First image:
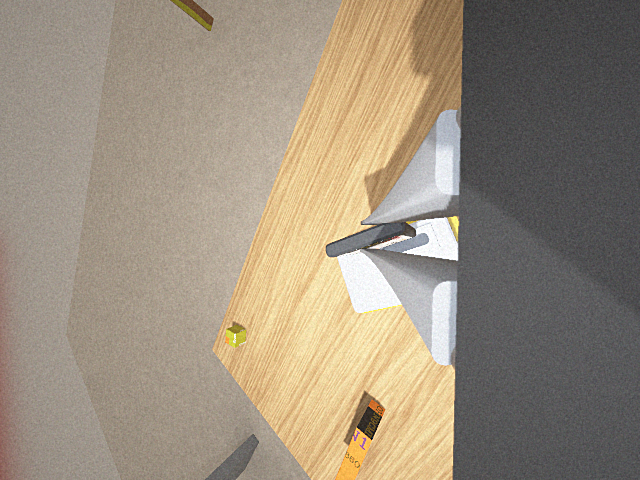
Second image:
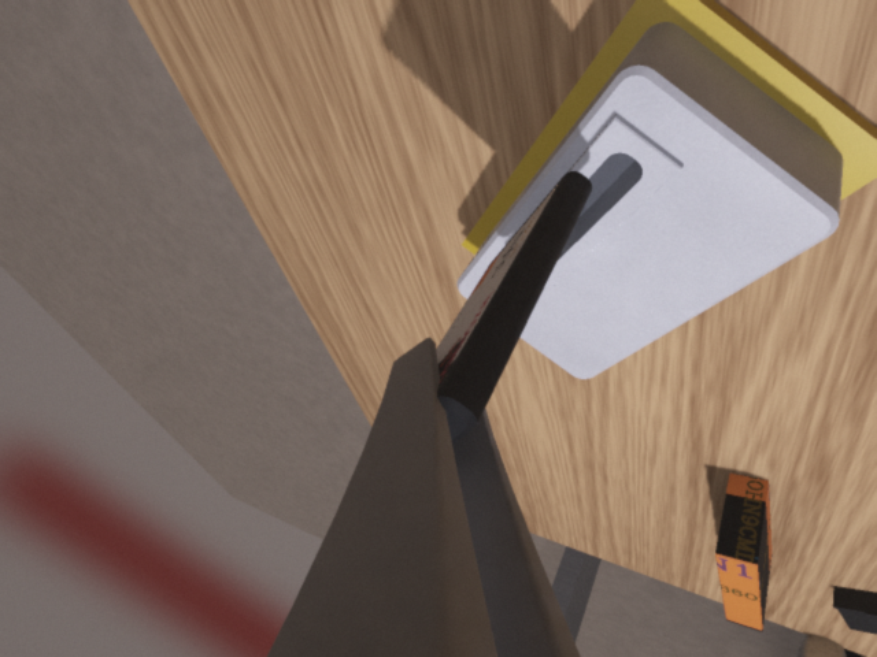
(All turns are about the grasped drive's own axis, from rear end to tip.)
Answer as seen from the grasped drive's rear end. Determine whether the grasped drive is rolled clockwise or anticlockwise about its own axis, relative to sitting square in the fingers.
anticlockwise
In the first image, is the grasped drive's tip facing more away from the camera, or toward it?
away
